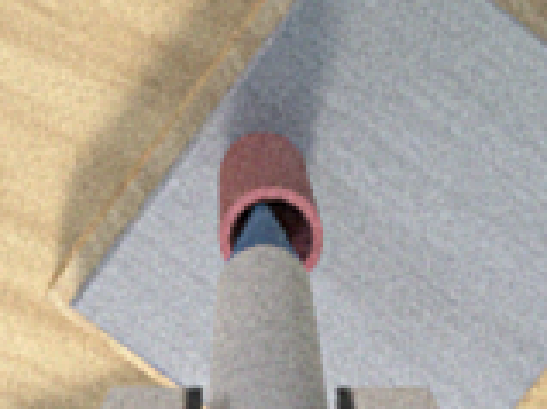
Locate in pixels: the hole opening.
(271, 238)

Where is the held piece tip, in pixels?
(261, 212)

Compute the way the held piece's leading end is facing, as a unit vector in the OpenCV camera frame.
[0.00, -0.17, 0.98]

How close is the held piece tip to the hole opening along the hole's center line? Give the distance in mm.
Can't tell exactly when looking along the axis: roughly 0 to 21 mm. A side view would help.

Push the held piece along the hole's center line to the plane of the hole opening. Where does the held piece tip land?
(260, 202)

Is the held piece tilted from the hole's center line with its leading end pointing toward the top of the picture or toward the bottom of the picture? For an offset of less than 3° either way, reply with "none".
none

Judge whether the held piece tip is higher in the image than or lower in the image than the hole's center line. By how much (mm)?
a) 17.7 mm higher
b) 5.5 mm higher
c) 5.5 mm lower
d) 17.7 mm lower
b

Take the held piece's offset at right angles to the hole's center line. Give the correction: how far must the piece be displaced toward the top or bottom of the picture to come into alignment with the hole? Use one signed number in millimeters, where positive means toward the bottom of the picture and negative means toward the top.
+5.5 mm
